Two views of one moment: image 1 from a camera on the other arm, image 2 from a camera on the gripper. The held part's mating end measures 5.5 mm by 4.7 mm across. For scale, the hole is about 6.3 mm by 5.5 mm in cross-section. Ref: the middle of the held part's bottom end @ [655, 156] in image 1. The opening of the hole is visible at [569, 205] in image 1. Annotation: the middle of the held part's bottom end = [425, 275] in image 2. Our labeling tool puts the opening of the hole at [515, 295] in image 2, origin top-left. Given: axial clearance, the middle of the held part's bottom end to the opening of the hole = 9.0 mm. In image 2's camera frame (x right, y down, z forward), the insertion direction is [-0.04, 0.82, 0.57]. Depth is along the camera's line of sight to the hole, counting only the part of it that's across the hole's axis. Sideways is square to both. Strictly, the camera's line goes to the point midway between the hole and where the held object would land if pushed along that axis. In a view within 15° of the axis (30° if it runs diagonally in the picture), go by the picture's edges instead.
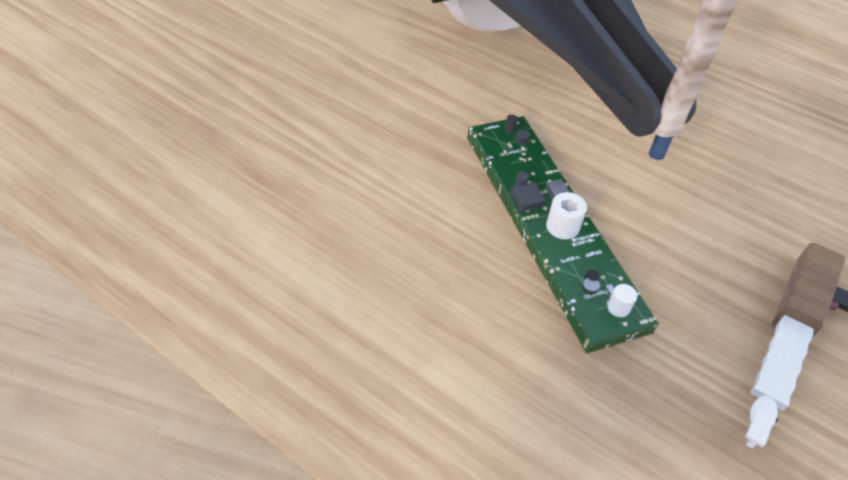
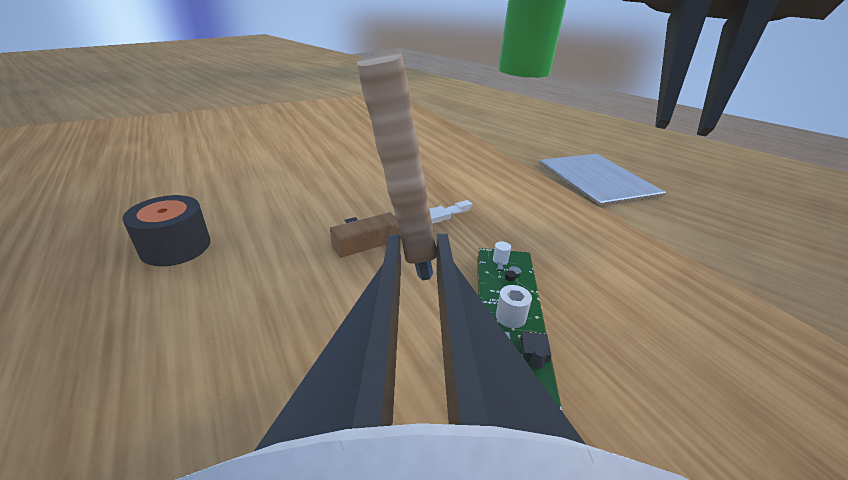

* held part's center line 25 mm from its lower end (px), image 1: [684, 88]
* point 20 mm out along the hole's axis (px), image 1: [583, 161]
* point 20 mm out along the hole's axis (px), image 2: [526, 250]
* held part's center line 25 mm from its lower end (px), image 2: [413, 219]
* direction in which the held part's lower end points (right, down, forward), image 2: [0.14, 0.72, 0.68]
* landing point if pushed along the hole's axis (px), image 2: [424, 294]
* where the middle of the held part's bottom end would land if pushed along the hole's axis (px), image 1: [647, 175]
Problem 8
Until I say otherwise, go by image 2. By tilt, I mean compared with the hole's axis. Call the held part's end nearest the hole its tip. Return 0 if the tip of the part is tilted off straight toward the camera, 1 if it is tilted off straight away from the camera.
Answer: 1
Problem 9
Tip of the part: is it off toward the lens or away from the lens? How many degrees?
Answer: Away from the lens, 10.9°
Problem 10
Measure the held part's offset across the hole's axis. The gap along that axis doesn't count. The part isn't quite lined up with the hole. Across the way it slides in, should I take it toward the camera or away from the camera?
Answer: away
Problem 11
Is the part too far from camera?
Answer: No
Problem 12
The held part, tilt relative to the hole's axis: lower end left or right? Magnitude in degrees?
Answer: 8.9° right
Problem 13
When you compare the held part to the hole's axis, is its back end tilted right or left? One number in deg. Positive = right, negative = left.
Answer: -8.9
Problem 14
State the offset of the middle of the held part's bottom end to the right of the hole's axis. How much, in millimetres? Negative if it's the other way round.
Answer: -32.1
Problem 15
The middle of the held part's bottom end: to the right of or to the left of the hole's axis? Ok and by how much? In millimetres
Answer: 32.1 mm left
